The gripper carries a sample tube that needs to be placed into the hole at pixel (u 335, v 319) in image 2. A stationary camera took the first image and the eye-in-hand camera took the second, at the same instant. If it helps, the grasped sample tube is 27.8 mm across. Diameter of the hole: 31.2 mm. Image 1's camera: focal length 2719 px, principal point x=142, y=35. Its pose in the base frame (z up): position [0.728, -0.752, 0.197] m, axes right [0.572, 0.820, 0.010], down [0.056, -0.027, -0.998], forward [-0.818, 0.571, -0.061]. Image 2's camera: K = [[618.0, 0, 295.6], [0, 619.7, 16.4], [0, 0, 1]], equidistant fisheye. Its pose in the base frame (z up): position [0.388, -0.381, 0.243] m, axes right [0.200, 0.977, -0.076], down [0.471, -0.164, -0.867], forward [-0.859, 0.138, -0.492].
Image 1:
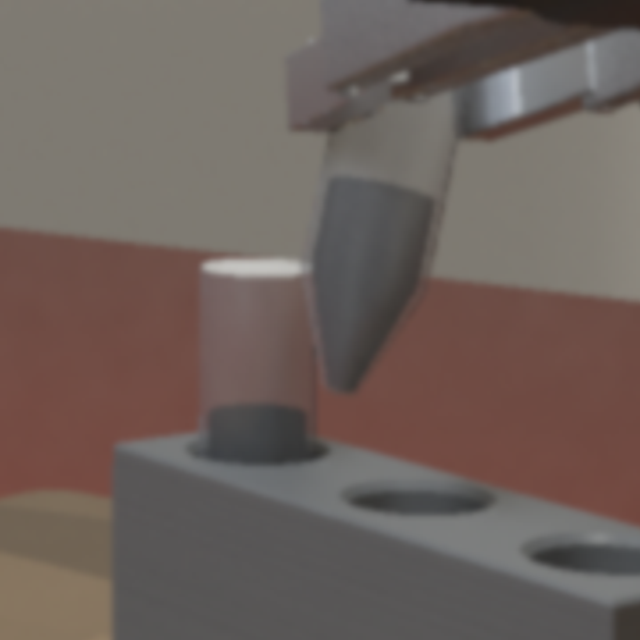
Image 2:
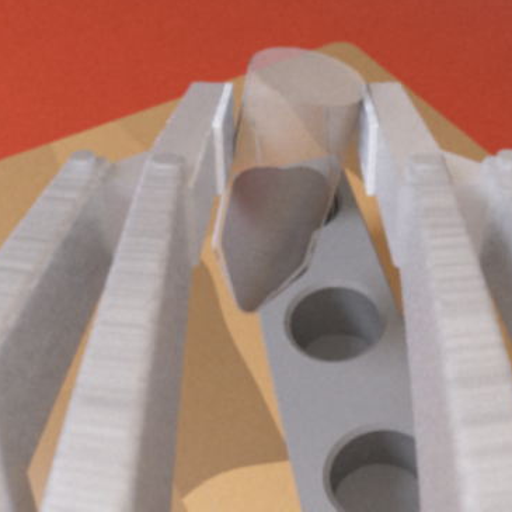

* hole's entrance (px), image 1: x=417, y=497
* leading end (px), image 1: x=339, y=393
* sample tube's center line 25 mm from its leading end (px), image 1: x=363, y=279
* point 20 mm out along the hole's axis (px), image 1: x=419, y=408
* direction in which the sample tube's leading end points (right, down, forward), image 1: [-0.22, 0.96, -0.19]
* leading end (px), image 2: x=246, y=306
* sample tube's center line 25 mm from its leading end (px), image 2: x=262, y=248
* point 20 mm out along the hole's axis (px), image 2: x=333, y=286
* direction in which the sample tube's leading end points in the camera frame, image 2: [-0.22, 0.91, 0.35]
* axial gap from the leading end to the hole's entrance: 27.3 mm
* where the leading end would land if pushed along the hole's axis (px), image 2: x=257, y=350
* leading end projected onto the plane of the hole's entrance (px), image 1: x=337, y=518
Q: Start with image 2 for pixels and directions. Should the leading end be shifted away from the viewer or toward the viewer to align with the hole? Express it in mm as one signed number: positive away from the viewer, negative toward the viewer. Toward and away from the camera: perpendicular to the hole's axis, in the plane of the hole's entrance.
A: 8.2
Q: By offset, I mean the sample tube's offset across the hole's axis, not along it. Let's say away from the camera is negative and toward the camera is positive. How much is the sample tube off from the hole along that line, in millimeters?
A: +8.2 mm
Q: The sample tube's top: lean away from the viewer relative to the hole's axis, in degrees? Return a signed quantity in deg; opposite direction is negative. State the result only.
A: 6.6
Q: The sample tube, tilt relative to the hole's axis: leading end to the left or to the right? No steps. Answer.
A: left
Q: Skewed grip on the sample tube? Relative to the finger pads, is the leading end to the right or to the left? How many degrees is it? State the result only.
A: 12.8° left
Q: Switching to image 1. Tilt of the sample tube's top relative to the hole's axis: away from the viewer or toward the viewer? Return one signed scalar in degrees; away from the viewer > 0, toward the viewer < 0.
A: 15.8
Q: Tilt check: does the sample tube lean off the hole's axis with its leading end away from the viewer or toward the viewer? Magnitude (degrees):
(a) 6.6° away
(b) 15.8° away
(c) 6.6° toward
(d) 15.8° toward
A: d
